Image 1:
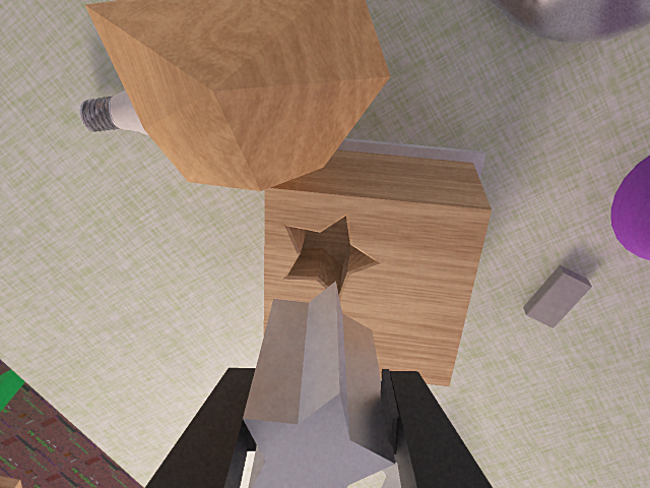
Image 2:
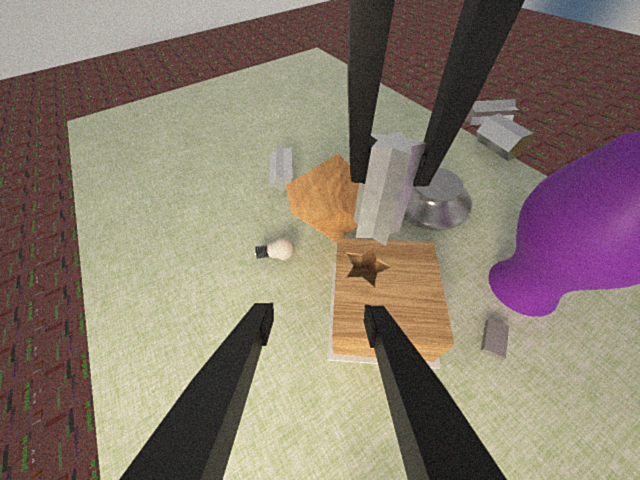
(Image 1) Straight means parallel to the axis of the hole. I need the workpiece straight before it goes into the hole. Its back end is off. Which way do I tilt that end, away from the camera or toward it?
Away from the camera.
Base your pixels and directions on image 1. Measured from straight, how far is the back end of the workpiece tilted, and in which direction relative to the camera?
13°, toward the camera
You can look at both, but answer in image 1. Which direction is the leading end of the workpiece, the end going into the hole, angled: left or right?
left
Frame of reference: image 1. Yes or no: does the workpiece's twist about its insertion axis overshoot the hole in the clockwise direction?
No
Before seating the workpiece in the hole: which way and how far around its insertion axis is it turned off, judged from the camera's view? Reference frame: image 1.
counterclockwise 3°
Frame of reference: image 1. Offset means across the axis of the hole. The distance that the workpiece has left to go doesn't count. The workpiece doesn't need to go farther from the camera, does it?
Yes, it does.
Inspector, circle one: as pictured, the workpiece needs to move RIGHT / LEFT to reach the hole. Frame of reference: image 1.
Left
